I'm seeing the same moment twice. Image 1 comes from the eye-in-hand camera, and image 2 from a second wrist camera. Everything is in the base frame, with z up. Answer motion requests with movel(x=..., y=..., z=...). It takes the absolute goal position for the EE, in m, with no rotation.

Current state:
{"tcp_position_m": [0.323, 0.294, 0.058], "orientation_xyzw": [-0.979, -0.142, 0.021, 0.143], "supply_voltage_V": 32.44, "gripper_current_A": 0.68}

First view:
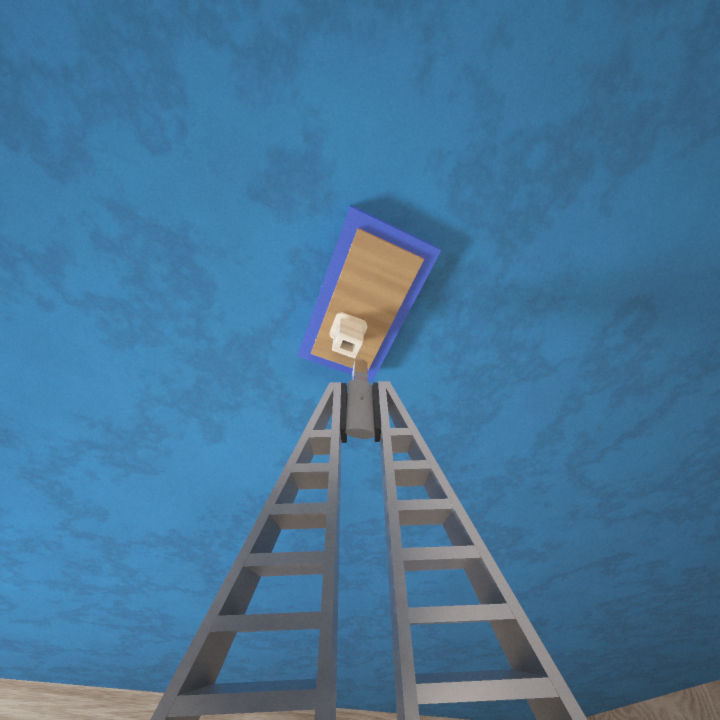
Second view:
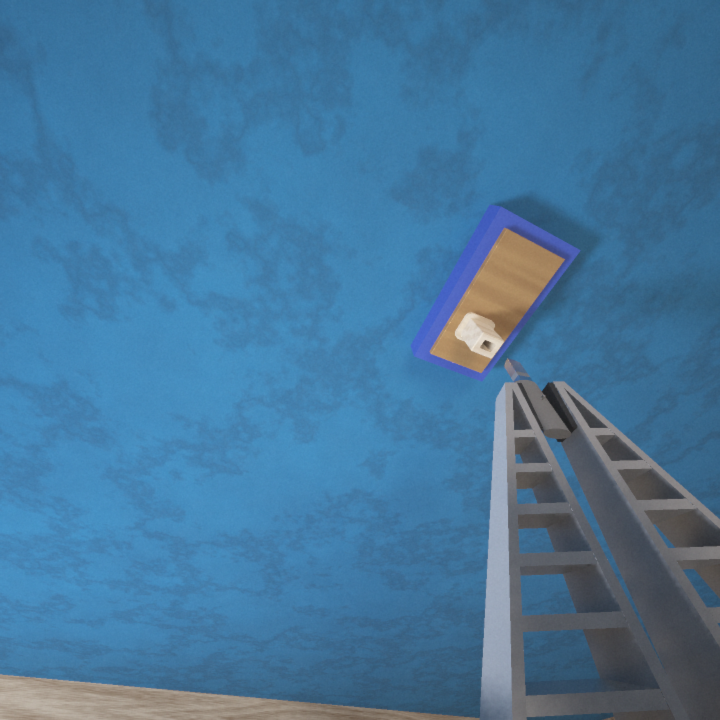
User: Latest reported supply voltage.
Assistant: 32.44 V

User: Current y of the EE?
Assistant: 0.294

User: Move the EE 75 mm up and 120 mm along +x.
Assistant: movel(x=0.443, y=0.294, z=0.133)

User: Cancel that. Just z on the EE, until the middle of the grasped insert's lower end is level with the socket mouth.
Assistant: movel(x=0.323, y=0.294, z=0.048)
